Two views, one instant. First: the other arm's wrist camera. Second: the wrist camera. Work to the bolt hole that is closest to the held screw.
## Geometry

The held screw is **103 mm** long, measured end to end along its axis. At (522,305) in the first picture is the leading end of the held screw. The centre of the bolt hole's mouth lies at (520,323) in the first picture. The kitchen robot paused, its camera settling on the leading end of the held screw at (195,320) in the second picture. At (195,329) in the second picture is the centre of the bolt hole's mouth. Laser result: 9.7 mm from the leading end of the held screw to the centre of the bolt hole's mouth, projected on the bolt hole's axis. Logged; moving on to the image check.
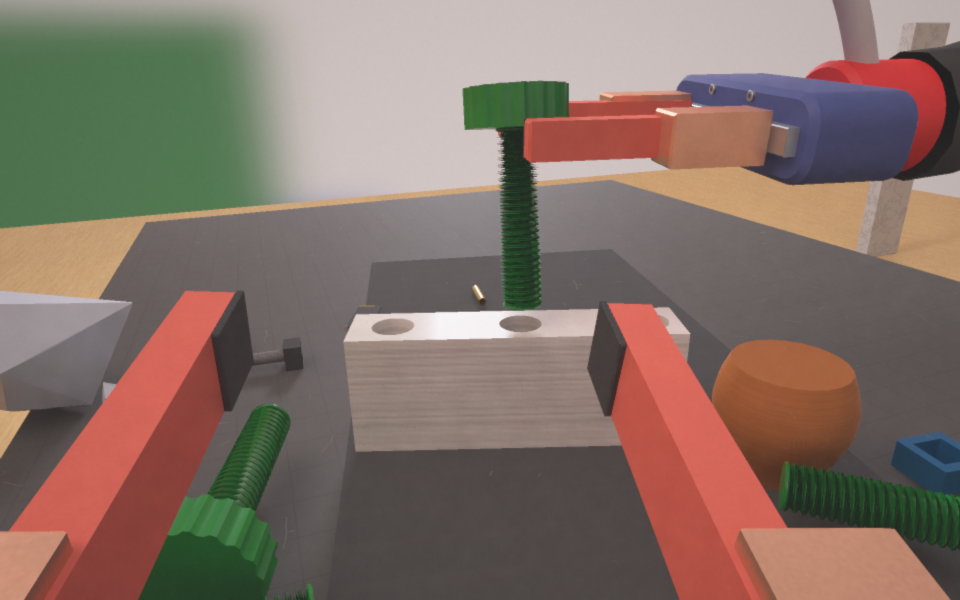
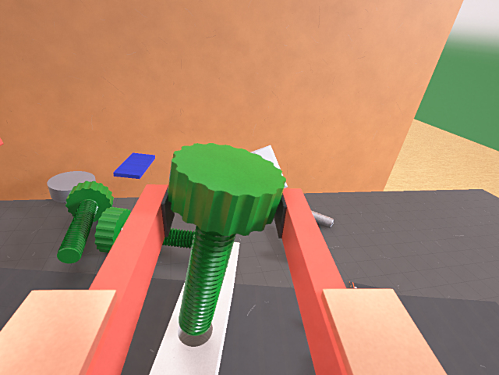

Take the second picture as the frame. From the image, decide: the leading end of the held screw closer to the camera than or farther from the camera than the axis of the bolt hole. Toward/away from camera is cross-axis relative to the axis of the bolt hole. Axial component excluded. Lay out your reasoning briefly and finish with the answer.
The second picture: tip at (195,320), bolt hole at (195,329)
The first picture: tip at (522,305), bolt hole at (520,323)
Let g be the gap along the axis, d the offset away from the second picture's camera, and s the offset to the right in the second picture
s ≈ -0.4 mm
In the second picture it looks 4.5 mm out along the axis: 0.54 g + 0.84 d = 4.5
In the first picture it looks 8.8 mm out along the axis: 0.92 g - 0.12 d + 0.38 s = 8.8
Solving: g = 9.6 mm, d = -0.8 mm
So: Closer
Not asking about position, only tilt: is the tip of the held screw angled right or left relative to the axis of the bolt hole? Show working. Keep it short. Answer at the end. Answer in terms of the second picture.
Tip at (195,320)
50 mm back along its center line: (209,258)
If it were straight, that would be at (197,258)
The difference has a component of 11.7 px right
At about 2.01 px/mm, that's 11.7 / 2.01 = 5.8 mm
Its rear end leans asin(5.8 / 50) = 7° that way, so its tip points left
So: Left
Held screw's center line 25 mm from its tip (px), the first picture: (520,255)
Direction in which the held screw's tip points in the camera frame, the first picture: [0.05, 0.97, 0.25]
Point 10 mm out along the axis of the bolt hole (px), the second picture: (195,319)
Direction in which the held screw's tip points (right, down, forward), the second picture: [-0.24, 0.86, 0.46]
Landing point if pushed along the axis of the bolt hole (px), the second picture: (194,330)
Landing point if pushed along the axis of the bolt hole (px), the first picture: (522,323)
